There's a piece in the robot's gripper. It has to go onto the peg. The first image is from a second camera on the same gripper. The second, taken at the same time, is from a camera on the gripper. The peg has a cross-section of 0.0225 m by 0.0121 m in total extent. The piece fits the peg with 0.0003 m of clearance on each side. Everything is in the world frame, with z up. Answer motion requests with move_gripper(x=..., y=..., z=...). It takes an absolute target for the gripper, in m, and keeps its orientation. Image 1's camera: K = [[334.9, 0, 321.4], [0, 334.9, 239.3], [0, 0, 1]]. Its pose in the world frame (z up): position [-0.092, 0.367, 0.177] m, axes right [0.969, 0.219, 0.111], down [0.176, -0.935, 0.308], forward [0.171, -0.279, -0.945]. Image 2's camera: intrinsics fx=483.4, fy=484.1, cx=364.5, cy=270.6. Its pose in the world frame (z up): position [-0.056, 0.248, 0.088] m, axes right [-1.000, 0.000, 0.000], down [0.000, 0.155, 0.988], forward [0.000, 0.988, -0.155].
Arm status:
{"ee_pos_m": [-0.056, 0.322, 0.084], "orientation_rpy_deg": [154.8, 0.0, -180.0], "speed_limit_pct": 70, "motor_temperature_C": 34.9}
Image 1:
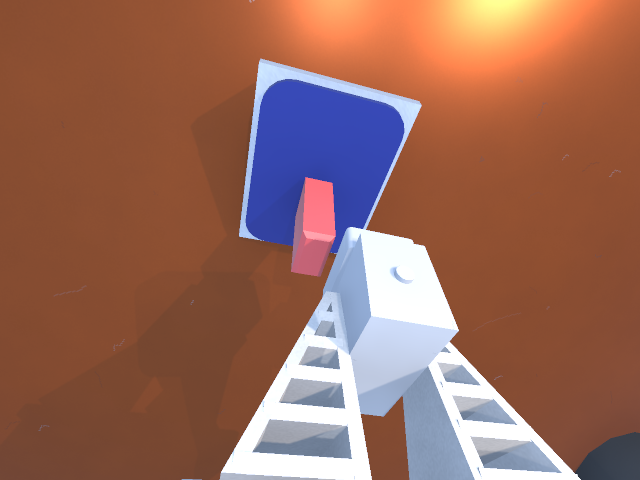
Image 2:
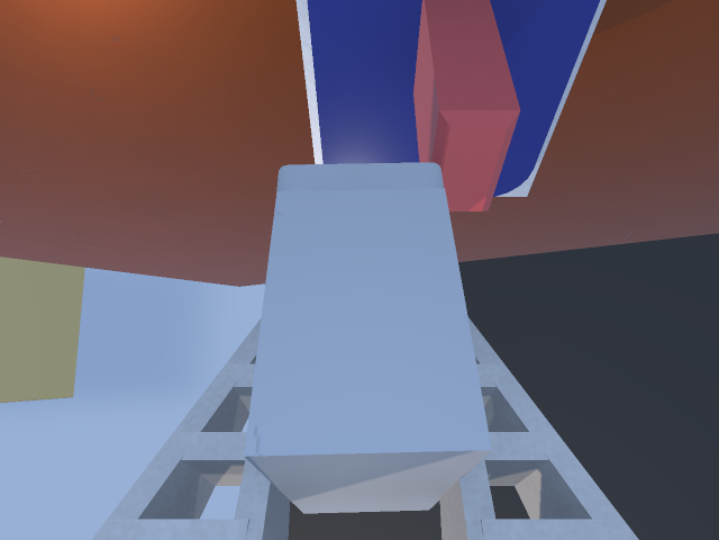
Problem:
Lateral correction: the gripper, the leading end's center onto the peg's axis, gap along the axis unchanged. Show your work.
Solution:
Now at [-0.056, 0.322, 0.084]
Move by [-0.018, -0.006, -0.003]
x: -0.056 - 0.018 = -0.074
y: 0.322 - 0.006 = 0.316
z: 0.084 - 0.003 = 0.081
=> move_gripper(x=-0.074, y=0.316, z=0.081)
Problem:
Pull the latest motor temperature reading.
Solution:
34.9 C
